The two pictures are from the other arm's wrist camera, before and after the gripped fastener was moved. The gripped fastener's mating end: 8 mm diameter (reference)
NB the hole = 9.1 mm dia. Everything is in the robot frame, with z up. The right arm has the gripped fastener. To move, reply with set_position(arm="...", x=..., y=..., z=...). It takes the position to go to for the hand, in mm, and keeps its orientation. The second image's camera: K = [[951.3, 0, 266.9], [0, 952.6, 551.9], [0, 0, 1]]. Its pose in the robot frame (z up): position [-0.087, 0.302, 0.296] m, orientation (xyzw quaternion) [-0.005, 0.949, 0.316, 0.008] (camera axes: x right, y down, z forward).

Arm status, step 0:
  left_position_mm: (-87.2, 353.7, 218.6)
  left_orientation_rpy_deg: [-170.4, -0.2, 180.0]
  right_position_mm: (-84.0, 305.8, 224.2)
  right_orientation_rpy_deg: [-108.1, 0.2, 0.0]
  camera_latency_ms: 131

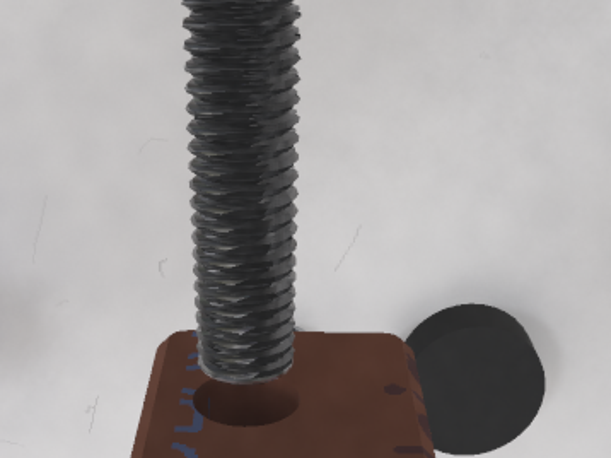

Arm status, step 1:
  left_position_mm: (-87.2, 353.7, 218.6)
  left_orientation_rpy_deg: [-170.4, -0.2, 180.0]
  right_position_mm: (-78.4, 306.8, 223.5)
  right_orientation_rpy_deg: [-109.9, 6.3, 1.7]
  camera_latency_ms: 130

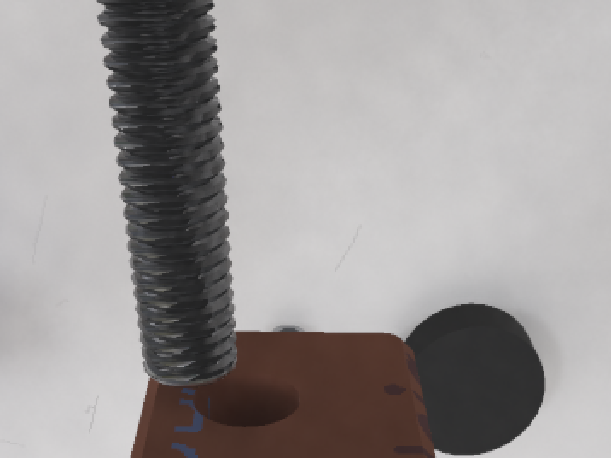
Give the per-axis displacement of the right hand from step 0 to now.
(5.6, 1.0, -0.7)
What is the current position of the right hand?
(-78.4, 306.8, 223.5)
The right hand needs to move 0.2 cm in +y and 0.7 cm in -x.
set_position(arm="right", x=-85.4, y=308.8, z=223.5)
